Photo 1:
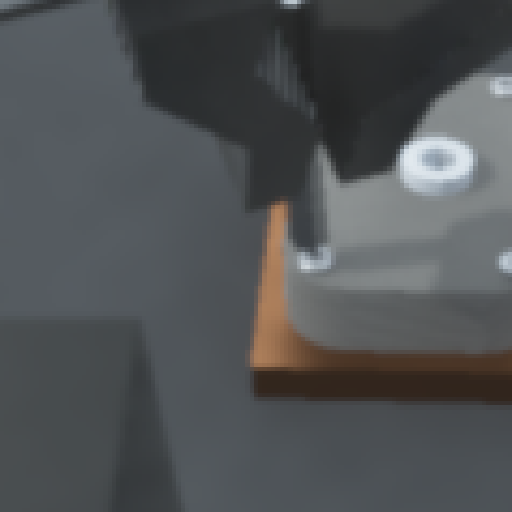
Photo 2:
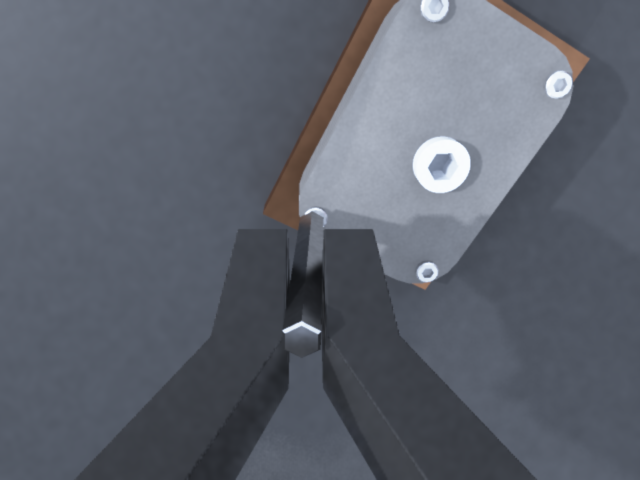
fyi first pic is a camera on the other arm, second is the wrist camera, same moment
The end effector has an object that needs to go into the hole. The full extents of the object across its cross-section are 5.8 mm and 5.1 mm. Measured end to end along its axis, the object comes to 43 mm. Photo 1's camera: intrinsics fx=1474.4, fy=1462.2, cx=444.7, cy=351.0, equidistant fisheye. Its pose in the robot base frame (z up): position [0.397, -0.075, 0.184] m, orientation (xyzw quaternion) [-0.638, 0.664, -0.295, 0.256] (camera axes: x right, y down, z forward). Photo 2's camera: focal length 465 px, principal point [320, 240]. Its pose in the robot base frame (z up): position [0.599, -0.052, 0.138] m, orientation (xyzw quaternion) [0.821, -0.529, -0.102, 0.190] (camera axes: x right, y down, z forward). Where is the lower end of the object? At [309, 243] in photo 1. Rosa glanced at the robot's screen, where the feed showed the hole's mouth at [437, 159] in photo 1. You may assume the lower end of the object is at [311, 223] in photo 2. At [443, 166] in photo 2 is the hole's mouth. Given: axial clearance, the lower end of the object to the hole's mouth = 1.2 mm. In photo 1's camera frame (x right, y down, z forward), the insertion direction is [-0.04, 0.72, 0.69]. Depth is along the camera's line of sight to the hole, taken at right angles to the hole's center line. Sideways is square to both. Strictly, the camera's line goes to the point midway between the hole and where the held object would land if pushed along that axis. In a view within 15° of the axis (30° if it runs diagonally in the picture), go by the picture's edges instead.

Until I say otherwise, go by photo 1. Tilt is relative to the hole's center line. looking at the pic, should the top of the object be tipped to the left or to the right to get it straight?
right
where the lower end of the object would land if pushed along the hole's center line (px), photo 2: [311, 220]
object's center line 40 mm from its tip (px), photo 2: [302, 328]
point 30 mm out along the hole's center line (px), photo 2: [497, 221]
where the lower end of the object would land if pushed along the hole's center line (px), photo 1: [309, 249]
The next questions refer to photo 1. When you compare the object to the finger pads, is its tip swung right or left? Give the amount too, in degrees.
right, 2.5°
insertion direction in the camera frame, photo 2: [-0.03, -0.42, 0.91]
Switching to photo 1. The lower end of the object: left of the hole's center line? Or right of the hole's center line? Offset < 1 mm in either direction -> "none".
left
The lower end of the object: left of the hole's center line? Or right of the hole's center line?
left
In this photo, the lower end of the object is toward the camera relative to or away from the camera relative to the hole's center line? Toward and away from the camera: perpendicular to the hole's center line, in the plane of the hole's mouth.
toward
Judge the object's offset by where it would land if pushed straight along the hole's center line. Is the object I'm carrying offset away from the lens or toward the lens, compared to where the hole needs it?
It's offset toward the lens.
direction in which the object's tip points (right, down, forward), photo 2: [0.02, -0.40, 0.92]
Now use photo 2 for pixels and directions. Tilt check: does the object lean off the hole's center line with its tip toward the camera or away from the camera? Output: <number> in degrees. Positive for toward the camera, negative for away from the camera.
-2.5
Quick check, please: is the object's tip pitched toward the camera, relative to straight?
No
